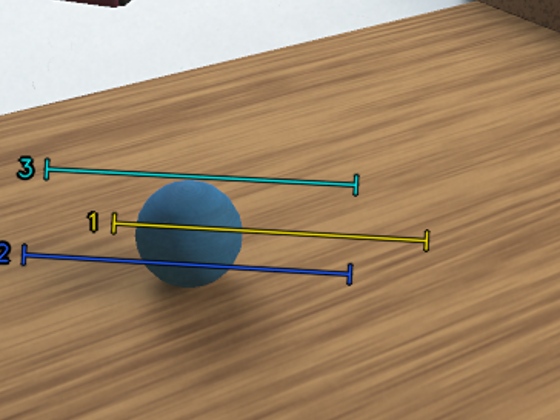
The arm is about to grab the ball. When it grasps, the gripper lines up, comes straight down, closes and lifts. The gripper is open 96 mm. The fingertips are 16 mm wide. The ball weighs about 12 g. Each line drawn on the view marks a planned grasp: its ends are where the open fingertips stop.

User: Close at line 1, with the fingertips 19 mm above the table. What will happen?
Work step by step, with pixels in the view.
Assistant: Open fingertips: (114, 223) and (426, 240)
Way in: clear.
The fingers overlap it by 14 mm from their tips.
Width at the pads: 32 mm
Once gripped, the pads press on it about 10° from head-on.
Weight: about 12 g
Center of mass: (188, 233), 0 mm horizontally from the middle of where it's gripped
The pads can hold that.
Answer: It's held firmly, and lifts cleanly.
